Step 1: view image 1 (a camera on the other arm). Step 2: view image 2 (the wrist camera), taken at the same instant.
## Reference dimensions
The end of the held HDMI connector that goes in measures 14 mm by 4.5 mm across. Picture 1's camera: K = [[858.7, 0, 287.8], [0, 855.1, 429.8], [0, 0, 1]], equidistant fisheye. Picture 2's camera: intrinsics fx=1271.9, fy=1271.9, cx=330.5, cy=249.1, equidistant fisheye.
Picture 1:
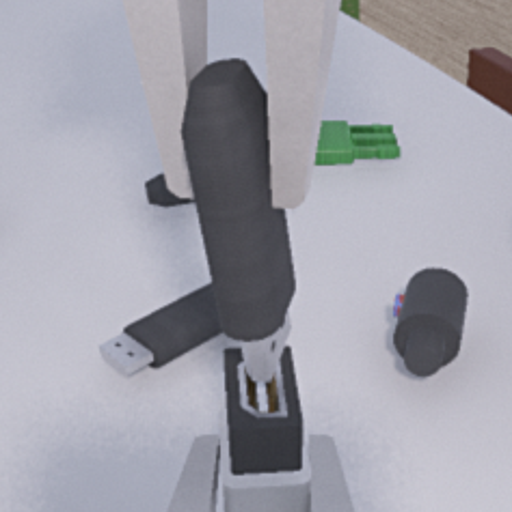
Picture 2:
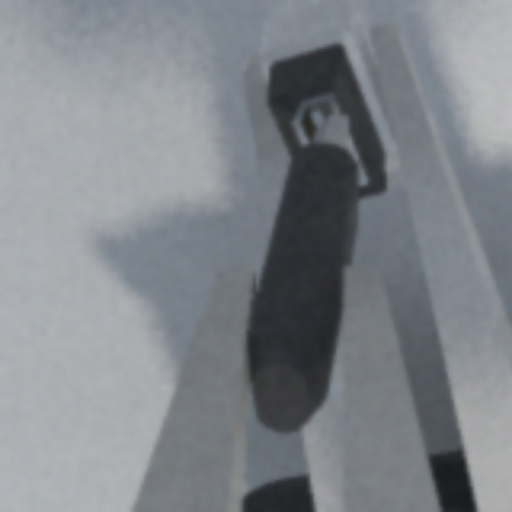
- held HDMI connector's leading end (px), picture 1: (268, 354)
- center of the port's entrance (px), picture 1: (261, 384)
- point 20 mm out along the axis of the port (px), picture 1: (259, 280)
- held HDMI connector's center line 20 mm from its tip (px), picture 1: (249, 248)
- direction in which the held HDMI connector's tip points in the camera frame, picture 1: [0.12, 0.73, 0.68]
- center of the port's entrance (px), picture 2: (328, 145)
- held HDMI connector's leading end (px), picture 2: (333, 154)
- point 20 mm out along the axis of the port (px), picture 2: (326, 226)
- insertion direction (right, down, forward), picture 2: [0.01, -0.61, 0.79]
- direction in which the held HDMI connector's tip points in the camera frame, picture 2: [0.13, -0.64, 0.76]
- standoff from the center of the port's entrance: 5.1 mm
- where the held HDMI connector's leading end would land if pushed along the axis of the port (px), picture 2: (333, 135)
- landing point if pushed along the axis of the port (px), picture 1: (268, 379)
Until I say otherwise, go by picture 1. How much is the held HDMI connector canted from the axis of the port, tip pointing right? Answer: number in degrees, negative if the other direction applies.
7
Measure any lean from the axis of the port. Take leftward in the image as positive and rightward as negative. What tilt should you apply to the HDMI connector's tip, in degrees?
7°
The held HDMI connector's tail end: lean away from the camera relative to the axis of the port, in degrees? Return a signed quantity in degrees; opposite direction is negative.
-1
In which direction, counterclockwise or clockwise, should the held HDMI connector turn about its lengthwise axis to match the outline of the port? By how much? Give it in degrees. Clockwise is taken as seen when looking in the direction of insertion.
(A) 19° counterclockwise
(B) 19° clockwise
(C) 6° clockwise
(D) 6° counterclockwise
A
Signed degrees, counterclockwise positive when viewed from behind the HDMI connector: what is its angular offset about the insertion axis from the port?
-19
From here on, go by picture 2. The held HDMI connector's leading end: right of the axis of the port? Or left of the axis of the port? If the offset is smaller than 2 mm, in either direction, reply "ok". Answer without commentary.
ok
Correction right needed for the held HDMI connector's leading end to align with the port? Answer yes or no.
no
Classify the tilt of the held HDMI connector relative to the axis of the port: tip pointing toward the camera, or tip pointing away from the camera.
toward
